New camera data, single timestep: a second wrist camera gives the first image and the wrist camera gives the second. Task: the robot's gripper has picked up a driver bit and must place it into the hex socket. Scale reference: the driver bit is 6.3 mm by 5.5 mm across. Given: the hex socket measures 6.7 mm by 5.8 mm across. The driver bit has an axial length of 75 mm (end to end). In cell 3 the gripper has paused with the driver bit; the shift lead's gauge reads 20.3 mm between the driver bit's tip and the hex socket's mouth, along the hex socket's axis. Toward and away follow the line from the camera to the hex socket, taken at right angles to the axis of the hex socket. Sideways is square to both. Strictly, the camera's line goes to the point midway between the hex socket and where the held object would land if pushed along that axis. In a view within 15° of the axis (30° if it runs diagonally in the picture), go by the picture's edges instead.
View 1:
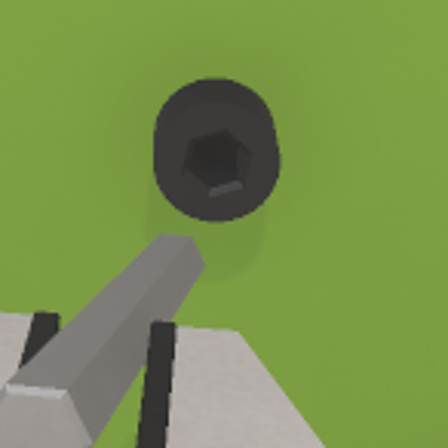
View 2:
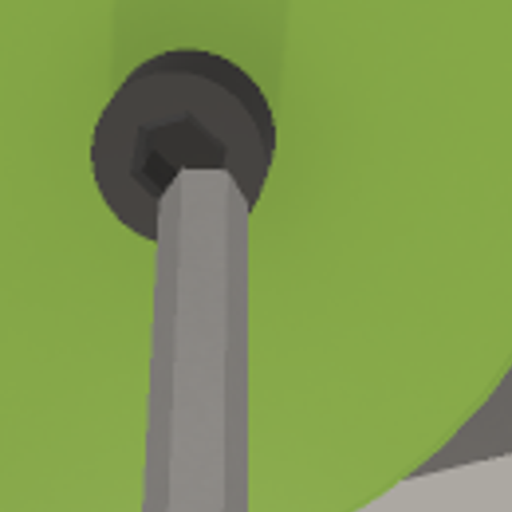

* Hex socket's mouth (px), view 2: (178, 161)
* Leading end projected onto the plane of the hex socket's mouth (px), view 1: (174, 185)
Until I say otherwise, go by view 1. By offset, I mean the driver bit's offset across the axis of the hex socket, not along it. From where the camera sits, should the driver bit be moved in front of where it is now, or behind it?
in front
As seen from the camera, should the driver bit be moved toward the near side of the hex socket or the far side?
near
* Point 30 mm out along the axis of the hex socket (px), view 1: (225, 280)
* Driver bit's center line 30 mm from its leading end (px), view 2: (196, 480)
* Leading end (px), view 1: (174, 262)
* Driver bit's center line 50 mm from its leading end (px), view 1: (102, 351)
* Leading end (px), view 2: (204, 199)
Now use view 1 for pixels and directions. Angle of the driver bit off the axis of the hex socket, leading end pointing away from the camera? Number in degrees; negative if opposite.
18.1
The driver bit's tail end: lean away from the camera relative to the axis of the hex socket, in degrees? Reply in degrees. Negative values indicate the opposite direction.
-18.1
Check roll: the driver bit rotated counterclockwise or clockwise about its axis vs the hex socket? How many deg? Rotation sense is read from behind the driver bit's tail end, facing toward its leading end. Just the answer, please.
Clockwise, 21.2°
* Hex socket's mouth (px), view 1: (217, 163)
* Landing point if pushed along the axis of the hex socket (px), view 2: (236, 130)
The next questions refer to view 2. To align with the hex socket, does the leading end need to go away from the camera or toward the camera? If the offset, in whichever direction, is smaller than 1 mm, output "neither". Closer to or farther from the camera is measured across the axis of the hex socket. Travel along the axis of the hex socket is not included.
Away
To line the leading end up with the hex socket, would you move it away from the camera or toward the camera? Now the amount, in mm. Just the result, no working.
Away, 4.6 mm
